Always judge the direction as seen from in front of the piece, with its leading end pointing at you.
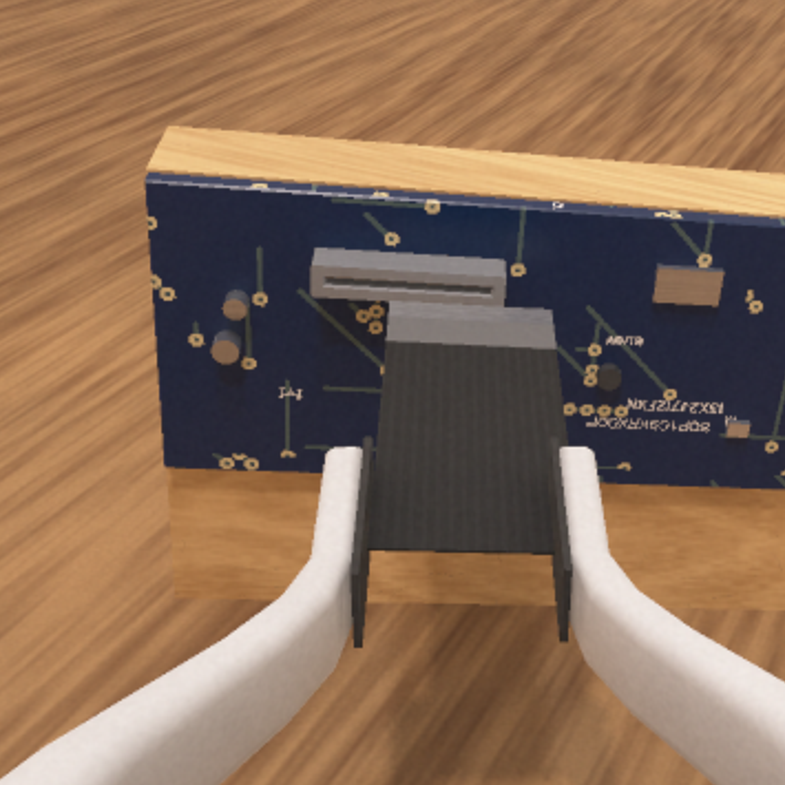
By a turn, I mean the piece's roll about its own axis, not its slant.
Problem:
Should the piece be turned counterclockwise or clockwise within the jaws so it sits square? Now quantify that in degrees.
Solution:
clockwise, 3 degrees
